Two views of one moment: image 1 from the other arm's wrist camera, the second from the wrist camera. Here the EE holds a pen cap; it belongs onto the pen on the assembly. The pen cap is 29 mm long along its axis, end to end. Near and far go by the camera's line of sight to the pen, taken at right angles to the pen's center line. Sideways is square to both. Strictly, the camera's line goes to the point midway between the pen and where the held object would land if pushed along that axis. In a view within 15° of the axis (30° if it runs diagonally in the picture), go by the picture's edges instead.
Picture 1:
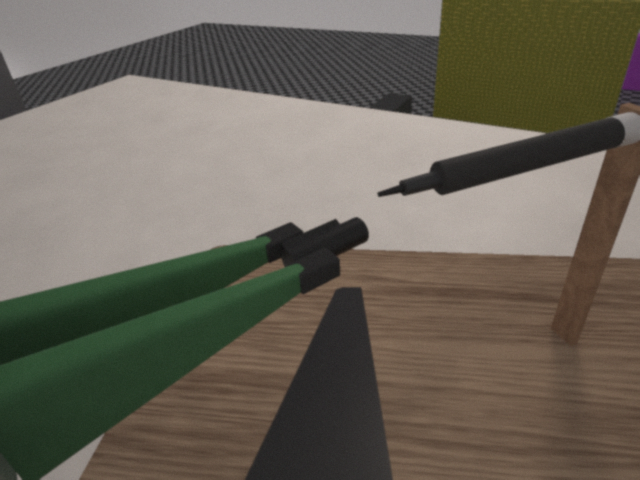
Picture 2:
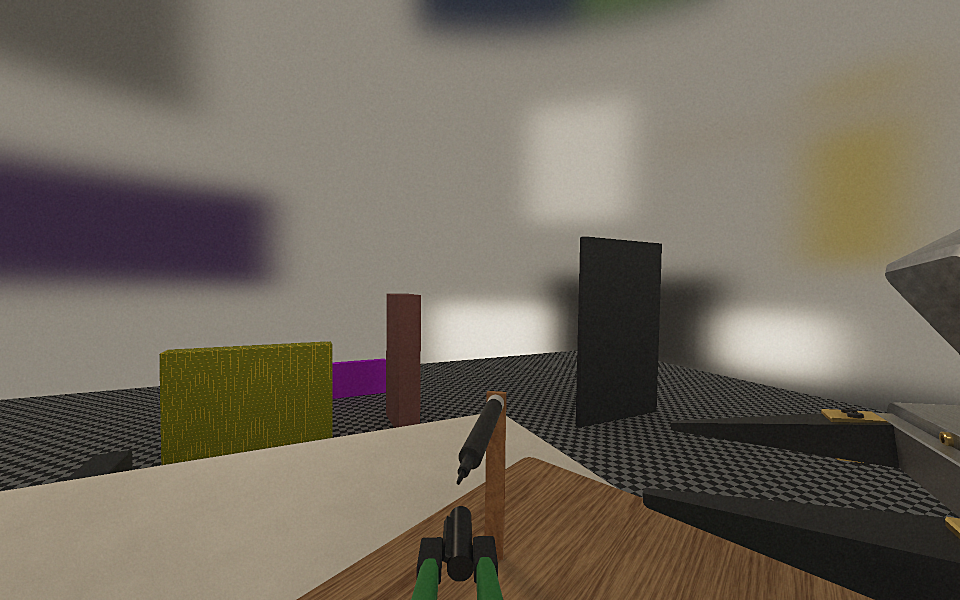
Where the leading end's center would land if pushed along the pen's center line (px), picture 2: (465, 504)
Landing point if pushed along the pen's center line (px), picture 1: (382, 223)
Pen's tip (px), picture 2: (458, 482)
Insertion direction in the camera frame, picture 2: [0.18, -0.03, 0.98]
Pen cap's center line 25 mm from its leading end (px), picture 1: (300, 257)
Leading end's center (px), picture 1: (360, 229)
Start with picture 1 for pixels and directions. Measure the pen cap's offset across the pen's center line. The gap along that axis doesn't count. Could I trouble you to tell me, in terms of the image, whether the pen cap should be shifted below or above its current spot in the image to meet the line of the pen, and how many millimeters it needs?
Above, 10 mm
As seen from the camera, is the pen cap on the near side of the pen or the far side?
far
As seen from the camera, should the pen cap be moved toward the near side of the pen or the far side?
near
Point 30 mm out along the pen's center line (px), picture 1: (296, 216)
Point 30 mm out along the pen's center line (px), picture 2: (438, 525)
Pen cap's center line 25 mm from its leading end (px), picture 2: (460, 559)
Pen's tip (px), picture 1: (378, 194)
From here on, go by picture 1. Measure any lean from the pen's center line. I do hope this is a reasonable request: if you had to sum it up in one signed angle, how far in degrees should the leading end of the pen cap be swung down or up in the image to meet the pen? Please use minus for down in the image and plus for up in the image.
-7°
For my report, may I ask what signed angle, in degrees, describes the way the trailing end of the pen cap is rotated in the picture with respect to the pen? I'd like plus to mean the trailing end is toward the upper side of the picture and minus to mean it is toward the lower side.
-7°
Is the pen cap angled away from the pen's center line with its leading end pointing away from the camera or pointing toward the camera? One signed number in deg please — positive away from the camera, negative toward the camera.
+12
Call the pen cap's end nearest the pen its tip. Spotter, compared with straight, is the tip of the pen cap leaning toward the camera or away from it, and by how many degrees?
Away from the camera, 12°
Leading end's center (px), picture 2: (460, 516)
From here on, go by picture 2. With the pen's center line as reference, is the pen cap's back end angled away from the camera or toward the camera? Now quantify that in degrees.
Toward, 6 degrees
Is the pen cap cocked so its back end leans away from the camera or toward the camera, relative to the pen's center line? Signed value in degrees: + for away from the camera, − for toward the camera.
-6
